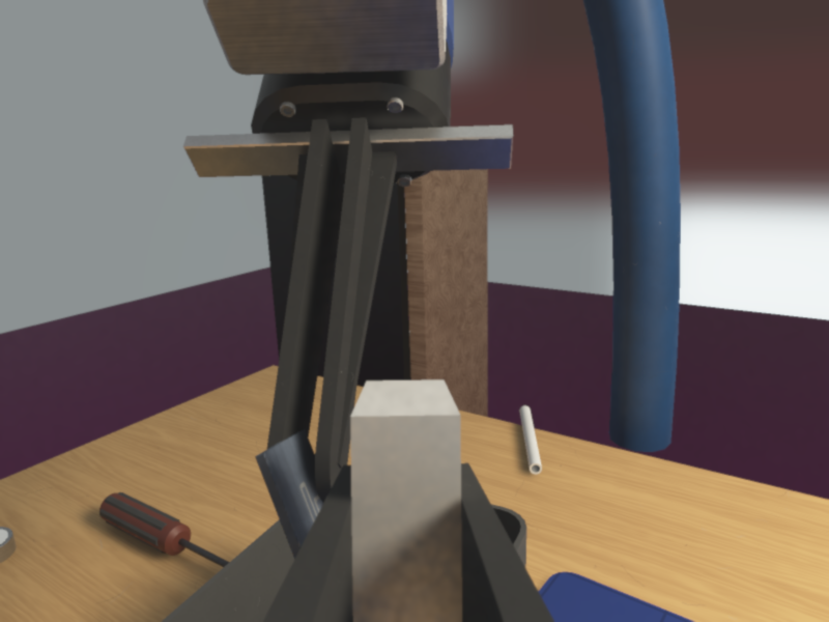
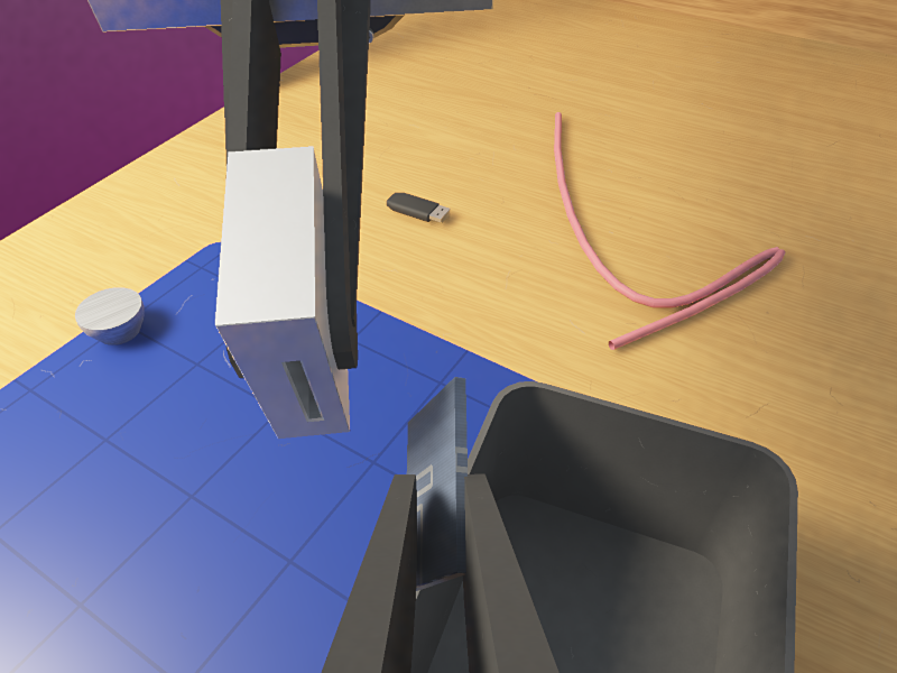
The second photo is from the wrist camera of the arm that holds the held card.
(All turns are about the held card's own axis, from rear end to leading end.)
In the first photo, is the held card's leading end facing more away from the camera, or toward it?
Toward
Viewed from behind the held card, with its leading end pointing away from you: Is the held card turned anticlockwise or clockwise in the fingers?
Clockwise
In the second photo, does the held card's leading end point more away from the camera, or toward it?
Away
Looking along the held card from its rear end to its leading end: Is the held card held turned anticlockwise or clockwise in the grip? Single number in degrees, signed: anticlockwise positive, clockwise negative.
-21.8
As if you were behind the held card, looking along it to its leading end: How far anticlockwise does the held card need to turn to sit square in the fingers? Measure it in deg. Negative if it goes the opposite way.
+21.8
